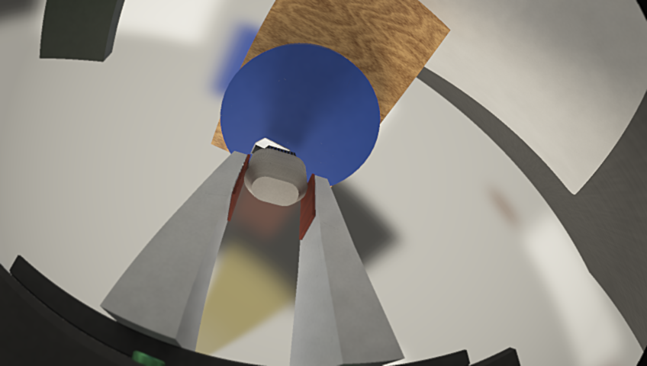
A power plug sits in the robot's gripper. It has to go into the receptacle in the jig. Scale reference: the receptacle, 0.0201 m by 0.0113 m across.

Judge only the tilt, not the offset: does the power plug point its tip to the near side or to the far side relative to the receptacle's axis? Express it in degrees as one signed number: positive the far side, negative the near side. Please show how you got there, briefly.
Tip at (278, 158)
30 mm back along its center line: (275, 190)
If it were straight, that would be at (270, 197)
The difference has a component of 7.7 px to the near side
At about 1.93 px/mm, that's 7.7 / 1.93 = 4.0 mm
Its back end leans asin(4.0 / 30) = 8° that way, so its tip points to the far side
Final answer: 8
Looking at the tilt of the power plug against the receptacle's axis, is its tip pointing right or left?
left
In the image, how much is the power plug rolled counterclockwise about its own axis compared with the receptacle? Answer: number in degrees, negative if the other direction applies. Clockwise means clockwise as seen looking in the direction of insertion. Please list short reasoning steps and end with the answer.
Across its tip, its midline runs from (260, 152) to (297, 163)
Matched to the receptacle, that would run from (261, 149) to (296, 165)
So it's rolled about 9° counterclockwise
Final answer: 9
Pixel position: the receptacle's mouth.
(272, 152)
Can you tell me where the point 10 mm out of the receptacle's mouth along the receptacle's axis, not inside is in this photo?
(269, 163)
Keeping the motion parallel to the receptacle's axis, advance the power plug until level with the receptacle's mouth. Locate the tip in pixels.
(280, 151)
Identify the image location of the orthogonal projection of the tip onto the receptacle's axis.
(270, 159)
